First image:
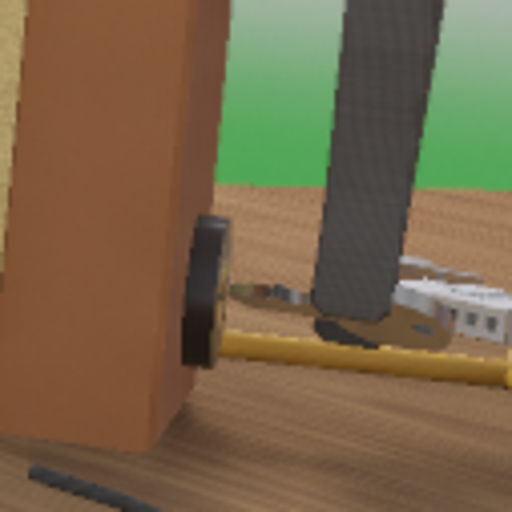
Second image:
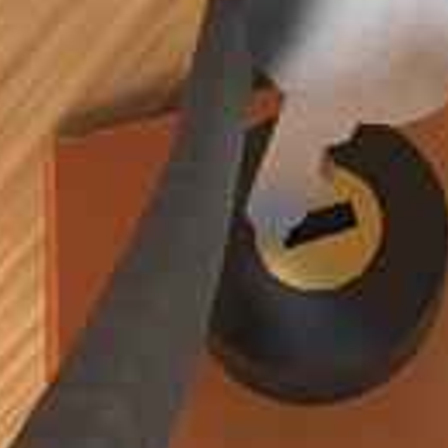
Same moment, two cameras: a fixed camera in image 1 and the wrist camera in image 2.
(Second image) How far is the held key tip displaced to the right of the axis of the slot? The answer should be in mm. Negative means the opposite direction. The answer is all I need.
-4.6
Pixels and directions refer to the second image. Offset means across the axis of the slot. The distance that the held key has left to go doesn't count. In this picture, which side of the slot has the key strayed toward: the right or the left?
It has strayed toward the left.
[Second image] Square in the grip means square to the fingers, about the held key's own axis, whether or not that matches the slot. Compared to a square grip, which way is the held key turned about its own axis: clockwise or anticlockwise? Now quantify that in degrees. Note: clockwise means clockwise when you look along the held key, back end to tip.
Clockwise, 10°
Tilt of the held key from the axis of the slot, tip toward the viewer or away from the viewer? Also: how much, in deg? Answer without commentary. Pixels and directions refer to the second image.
Toward, 3°
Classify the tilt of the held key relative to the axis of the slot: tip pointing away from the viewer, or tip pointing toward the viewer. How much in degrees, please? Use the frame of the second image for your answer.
Toward, 3°
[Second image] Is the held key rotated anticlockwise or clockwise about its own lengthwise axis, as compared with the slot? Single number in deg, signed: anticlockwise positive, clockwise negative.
-30
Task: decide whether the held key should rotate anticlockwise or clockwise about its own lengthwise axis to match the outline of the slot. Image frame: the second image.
Anticlockwise
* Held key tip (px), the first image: x=231, y=290
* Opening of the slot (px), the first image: x=222, y=293
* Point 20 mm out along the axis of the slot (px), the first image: x=331, y=307
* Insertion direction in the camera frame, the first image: [-0.95, -0.10, 0.30]
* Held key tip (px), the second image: x=274, y=232
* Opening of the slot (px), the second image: x=318, y=224
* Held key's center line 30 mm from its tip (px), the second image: x=357, y=20
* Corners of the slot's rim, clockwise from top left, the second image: x=277, y=221, x=350, y=199, x=358, y=226, x=284, y=250
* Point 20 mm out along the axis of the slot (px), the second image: x=317, y=99
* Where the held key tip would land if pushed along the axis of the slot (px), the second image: x=274, y=239
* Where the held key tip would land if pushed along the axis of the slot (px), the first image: x=224, y=289
